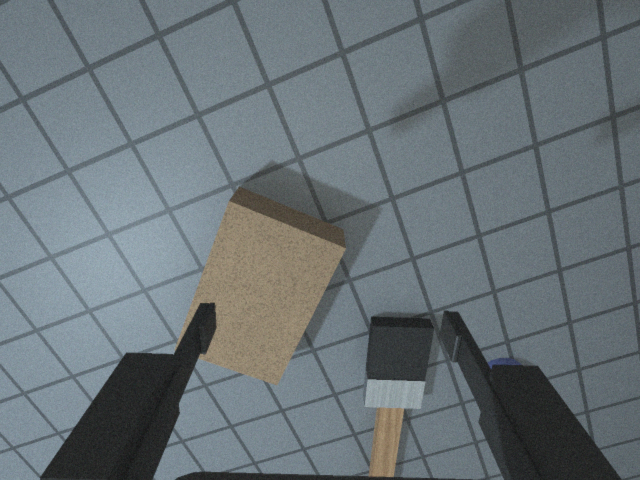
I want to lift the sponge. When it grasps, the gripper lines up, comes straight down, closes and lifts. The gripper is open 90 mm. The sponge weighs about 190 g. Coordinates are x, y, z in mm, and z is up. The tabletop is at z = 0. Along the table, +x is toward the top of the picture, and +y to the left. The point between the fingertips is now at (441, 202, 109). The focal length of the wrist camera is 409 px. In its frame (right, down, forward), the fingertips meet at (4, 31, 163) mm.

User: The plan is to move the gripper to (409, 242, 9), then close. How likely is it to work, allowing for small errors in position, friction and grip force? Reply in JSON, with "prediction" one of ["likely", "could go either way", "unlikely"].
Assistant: {"prediction": "likely"}

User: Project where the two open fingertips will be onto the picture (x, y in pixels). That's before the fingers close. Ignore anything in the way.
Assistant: (196, 273) and (334, 278)

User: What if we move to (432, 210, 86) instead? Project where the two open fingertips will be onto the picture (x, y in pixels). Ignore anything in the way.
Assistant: (213, 304) and (409, 311)

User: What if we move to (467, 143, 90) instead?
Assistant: (362, 237) and (577, 245)

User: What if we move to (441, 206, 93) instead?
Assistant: (215, 294) and (422, 302)

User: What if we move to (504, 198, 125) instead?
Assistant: (195, 166) and (492, 178)

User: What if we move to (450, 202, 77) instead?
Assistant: (230, 260) and (424, 266)

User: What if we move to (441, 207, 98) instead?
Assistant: (211, 301) and (423, 308)
